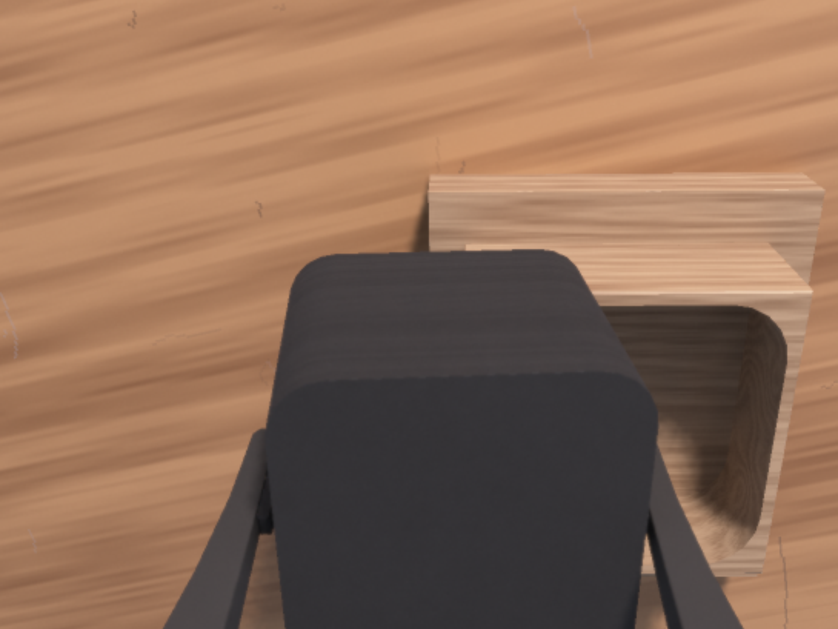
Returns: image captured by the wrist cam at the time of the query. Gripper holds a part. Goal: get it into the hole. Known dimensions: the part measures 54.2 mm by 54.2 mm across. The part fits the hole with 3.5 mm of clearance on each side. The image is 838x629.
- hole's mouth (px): (626,444)
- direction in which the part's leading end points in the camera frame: [-0.08, -0.49, 0.87]
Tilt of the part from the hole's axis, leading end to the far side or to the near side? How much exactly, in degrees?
1° to the near side
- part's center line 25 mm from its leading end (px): (449,451)
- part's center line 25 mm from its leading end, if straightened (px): (437,450)
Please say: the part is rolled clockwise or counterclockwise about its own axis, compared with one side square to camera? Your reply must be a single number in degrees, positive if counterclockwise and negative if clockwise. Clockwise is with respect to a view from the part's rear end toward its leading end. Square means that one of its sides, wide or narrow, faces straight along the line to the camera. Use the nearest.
-8
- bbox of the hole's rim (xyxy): [478, 304, 797, 566]
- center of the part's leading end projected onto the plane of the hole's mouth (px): (439,370)
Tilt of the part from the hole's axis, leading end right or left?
left
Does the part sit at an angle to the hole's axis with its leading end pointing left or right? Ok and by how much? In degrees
4° left
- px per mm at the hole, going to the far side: 4.2
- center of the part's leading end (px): (439,388)
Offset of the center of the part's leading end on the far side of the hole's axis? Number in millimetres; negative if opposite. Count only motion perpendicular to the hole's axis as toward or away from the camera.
-23.9
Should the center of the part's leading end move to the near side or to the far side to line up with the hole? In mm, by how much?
23.9 mm to the far side
